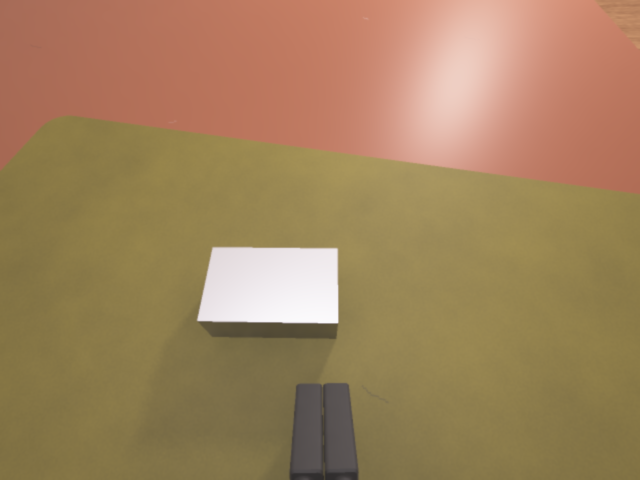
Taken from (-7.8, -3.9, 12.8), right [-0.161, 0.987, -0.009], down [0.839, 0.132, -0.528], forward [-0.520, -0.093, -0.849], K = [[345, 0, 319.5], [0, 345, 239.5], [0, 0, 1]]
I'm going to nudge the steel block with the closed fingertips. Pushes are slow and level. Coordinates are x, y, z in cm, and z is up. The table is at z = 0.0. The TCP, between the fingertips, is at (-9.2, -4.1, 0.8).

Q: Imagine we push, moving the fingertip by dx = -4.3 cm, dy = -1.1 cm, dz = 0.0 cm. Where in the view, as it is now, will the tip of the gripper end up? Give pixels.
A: (311, 274)

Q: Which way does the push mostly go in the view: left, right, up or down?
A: up

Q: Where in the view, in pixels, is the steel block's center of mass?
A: (274, 293)

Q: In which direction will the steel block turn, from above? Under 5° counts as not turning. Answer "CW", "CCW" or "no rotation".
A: CCW
